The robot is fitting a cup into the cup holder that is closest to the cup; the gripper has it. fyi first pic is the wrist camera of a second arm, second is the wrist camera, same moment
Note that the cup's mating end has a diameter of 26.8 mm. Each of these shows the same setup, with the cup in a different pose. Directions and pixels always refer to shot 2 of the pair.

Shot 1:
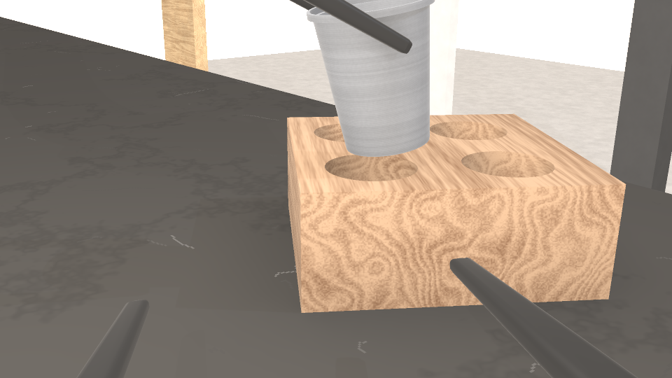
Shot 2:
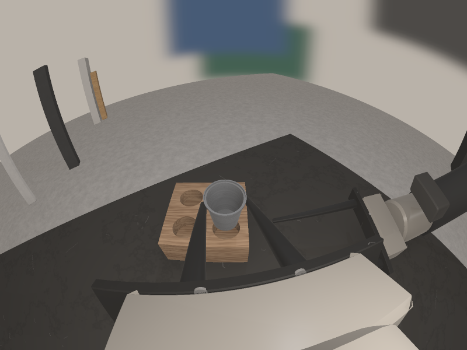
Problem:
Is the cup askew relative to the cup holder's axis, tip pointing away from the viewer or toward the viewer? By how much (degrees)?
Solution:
9° away
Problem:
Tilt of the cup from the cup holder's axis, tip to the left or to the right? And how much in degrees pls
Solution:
1° left
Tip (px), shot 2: (225, 219)
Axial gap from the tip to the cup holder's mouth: 8.1 mm

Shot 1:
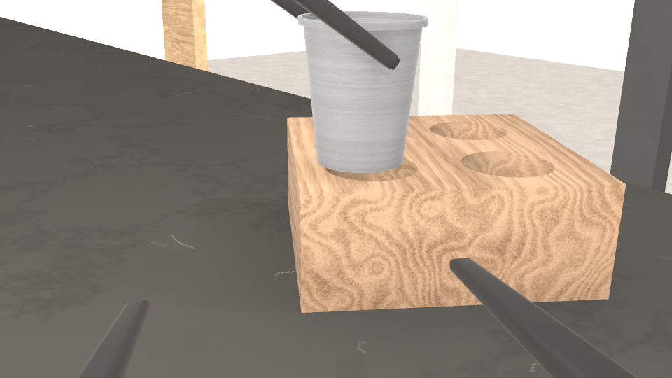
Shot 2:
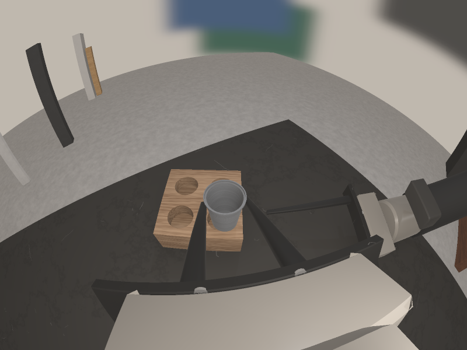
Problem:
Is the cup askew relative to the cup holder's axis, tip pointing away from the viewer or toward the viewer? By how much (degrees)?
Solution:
0°
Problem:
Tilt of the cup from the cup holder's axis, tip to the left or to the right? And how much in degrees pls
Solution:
0°
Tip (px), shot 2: (224, 220)
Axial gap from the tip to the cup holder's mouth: 3.7 mm

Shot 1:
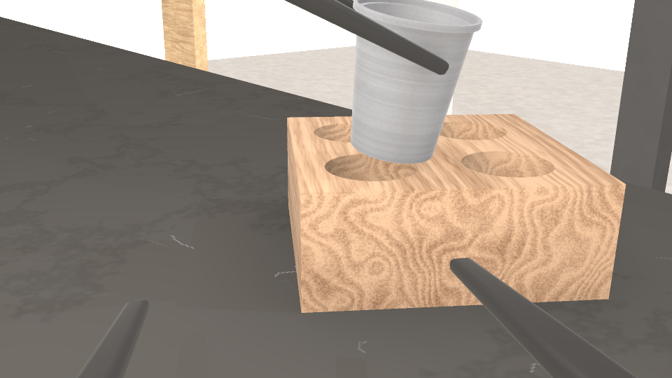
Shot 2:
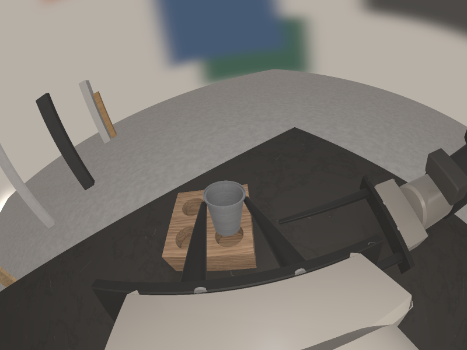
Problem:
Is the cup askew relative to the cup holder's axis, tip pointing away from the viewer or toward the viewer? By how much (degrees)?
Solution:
5° toward
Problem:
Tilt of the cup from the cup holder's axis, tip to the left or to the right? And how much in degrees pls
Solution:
9° left
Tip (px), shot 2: (227, 226)
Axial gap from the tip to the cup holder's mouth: 6.4 mm

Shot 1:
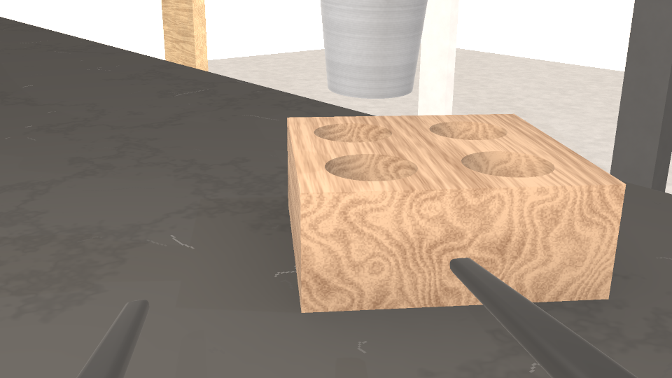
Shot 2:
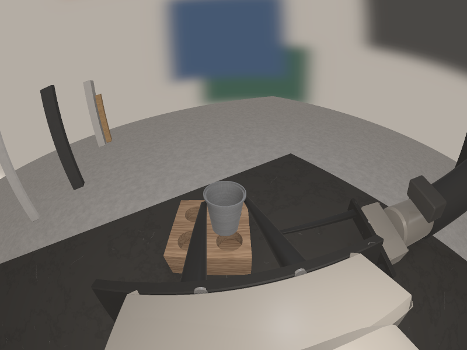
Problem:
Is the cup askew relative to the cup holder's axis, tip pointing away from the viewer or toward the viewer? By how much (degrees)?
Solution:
0°
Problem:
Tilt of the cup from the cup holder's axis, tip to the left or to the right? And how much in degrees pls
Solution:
4° left
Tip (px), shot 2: (225, 226)
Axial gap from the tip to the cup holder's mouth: 25.1 mm

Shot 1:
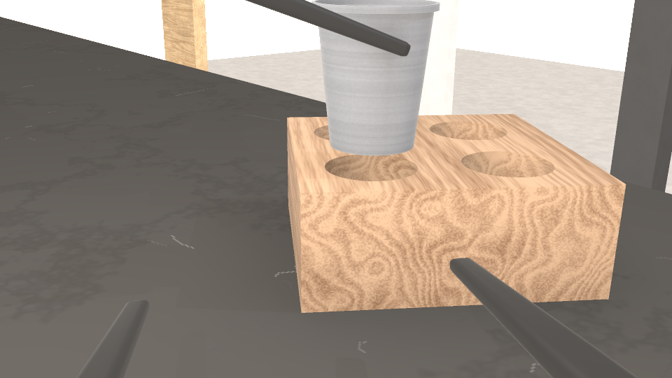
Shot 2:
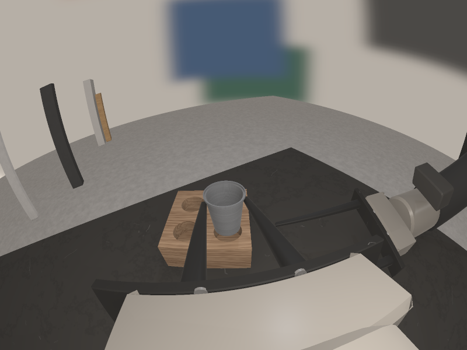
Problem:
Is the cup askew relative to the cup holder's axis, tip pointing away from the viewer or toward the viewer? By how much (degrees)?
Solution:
0°
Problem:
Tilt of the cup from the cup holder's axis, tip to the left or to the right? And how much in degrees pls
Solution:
0°
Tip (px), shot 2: (227, 226)
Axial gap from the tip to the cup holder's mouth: 7.6 mm

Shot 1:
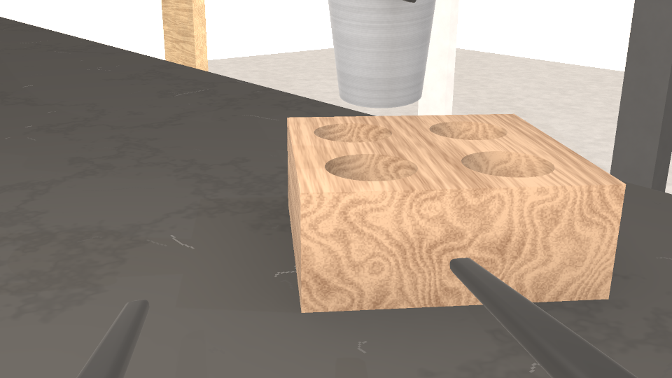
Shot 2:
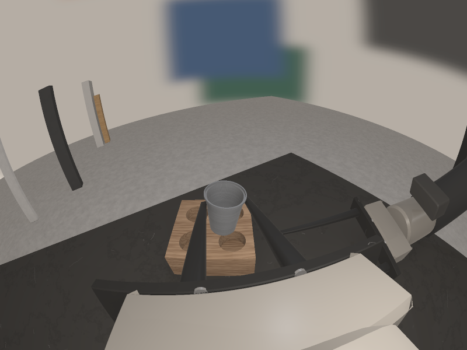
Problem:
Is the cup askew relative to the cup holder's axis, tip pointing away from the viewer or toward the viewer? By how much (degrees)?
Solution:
3° away
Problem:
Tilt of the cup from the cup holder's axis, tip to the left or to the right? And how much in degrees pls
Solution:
7° left
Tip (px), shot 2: (222, 225)
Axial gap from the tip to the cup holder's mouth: 21.9 mm
